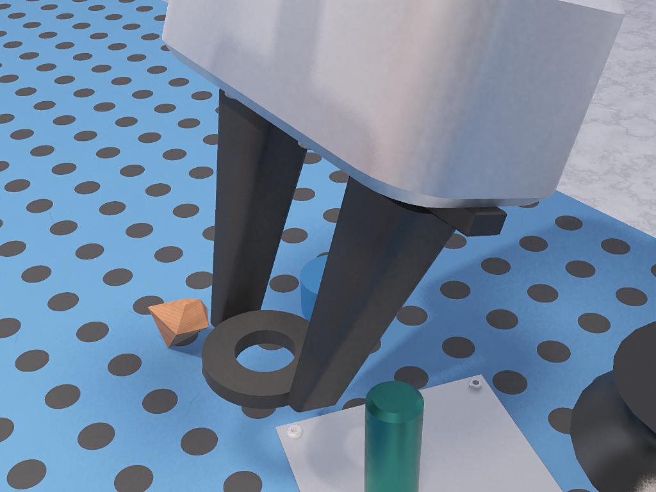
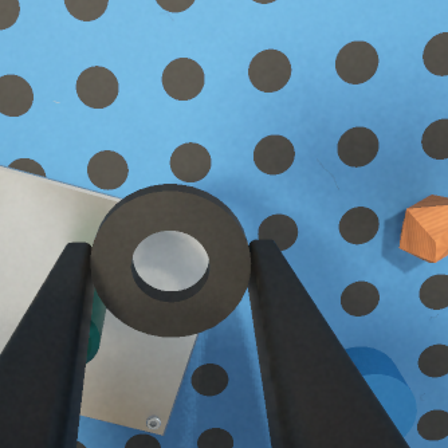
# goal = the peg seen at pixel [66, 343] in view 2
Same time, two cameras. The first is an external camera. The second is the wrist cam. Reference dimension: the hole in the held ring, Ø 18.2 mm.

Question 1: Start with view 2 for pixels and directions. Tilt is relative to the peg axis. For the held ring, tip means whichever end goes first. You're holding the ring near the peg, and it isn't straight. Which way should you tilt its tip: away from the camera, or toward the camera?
away
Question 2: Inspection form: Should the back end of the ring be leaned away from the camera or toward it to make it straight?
The back end should be leaned 2° toward the camera.
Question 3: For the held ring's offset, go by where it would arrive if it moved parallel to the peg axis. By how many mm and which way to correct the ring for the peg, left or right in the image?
22 mm left
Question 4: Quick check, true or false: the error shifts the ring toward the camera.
True
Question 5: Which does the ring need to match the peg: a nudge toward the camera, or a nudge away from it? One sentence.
It needs a nudge away from the camera.
